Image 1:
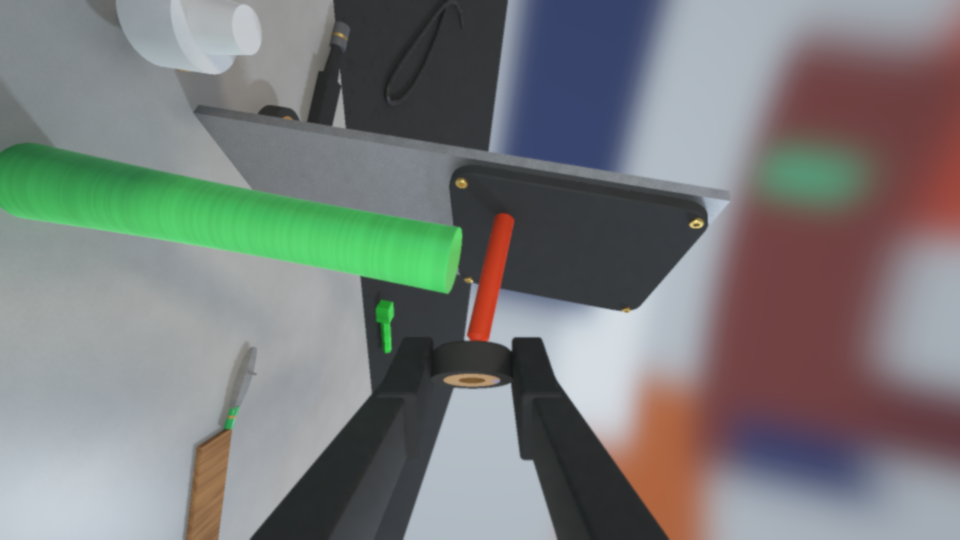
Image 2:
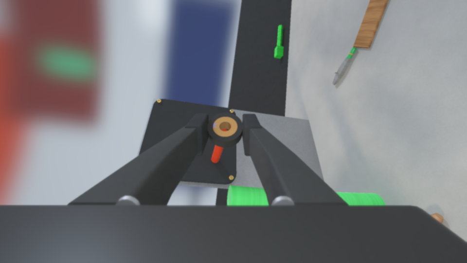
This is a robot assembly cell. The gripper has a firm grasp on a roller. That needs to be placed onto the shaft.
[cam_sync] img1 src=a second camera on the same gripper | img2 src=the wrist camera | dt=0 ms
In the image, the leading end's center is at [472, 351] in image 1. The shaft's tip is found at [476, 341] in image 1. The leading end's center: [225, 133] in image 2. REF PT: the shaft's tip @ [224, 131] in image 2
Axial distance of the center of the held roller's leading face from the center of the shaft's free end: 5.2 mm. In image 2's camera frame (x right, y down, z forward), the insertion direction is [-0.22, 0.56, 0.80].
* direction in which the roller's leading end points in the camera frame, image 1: [0.00, -0.89, 0.46]
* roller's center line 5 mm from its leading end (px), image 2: [225, 129]
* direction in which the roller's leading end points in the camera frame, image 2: [-0.01, 0.57, 0.82]
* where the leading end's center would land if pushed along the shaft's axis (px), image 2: [224, 136]
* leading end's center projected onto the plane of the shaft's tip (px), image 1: [475, 336]
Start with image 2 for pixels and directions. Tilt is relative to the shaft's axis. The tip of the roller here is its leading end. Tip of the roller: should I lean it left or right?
Left.
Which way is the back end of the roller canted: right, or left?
It's canted left.
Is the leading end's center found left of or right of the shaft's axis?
right
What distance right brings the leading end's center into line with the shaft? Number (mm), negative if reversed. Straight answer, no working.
-1.5
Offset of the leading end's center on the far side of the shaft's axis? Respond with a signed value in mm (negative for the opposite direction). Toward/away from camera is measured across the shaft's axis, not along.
-4.9
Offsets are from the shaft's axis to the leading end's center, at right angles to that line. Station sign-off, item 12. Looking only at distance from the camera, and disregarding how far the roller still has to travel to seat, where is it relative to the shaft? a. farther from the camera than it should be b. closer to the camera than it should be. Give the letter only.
b
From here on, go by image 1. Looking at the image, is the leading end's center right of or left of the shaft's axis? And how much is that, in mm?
0.8 mm left
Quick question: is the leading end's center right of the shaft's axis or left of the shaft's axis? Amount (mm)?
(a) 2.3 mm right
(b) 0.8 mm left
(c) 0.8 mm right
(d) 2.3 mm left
b
